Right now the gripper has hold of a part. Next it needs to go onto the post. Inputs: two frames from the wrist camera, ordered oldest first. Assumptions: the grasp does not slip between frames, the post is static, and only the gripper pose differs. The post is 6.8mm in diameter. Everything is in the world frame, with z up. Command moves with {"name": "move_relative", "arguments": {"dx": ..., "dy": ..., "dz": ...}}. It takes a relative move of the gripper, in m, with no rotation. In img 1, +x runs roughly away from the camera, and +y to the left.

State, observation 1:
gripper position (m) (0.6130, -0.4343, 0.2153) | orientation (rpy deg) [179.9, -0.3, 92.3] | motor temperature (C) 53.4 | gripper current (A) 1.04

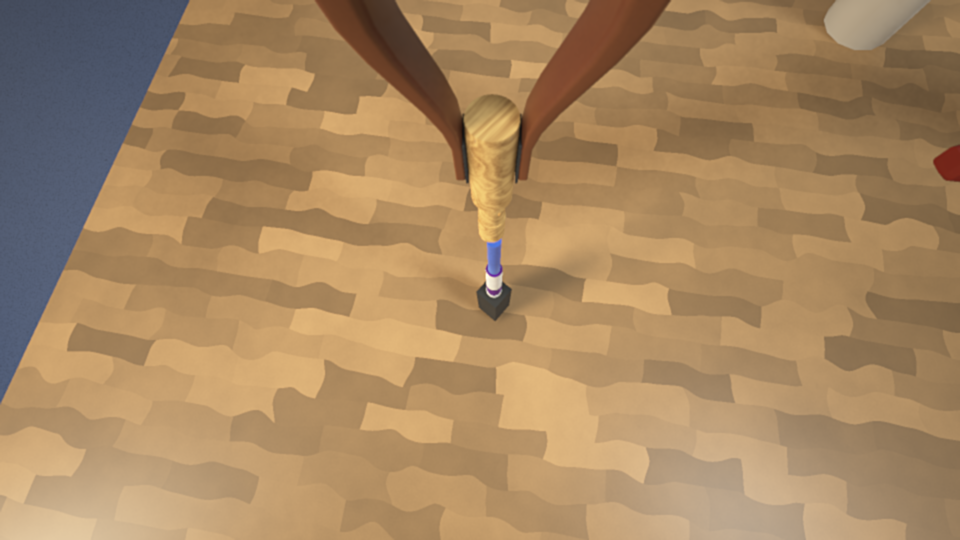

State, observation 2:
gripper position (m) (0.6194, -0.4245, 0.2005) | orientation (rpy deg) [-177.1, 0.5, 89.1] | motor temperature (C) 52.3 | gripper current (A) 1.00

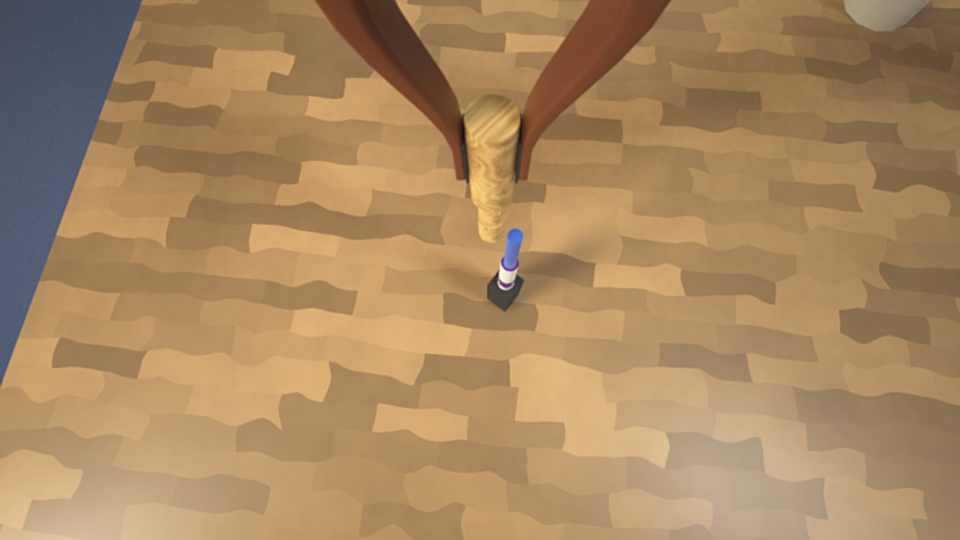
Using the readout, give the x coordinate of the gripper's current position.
0.6194 m
